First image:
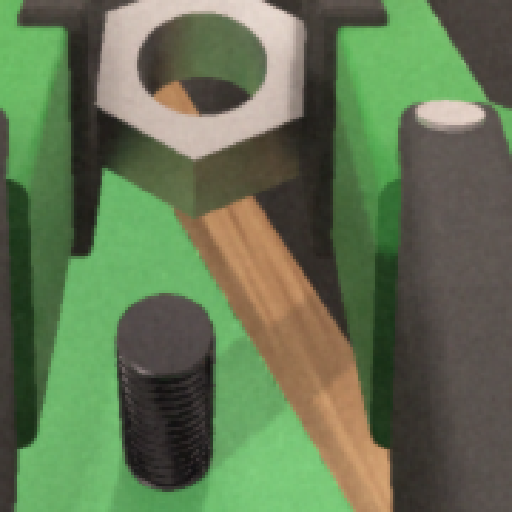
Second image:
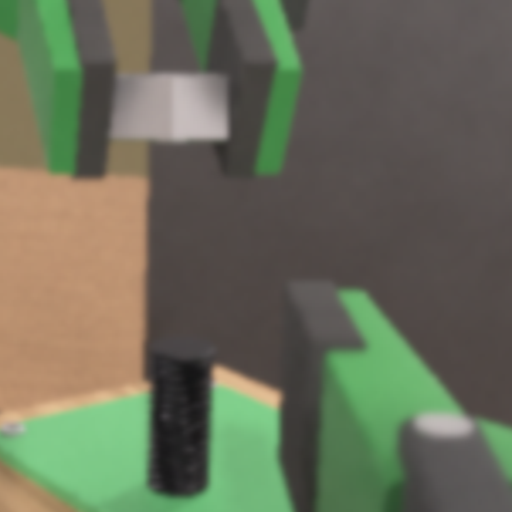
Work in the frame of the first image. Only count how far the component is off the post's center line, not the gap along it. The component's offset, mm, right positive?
4.3 mm
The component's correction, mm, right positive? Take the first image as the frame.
-4.3 mm
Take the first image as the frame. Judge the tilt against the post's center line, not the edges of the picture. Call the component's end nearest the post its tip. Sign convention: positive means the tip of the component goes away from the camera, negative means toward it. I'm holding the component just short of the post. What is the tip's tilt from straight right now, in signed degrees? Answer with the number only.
5.4
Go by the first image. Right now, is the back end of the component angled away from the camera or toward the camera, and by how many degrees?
Toward the camera, 5.4 degrees
